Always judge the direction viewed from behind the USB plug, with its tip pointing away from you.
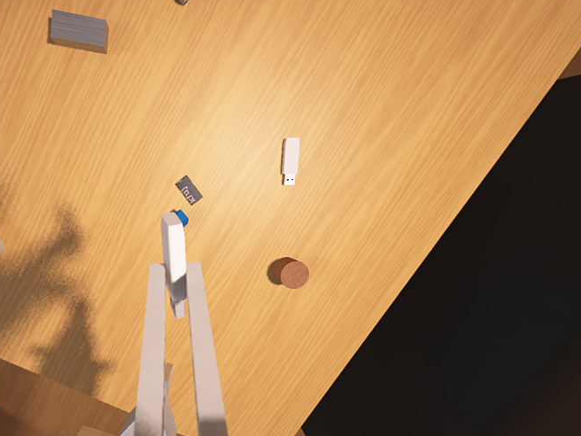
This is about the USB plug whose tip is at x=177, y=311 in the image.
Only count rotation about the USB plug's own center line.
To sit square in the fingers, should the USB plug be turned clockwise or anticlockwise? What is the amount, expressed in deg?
Clockwise, 14°
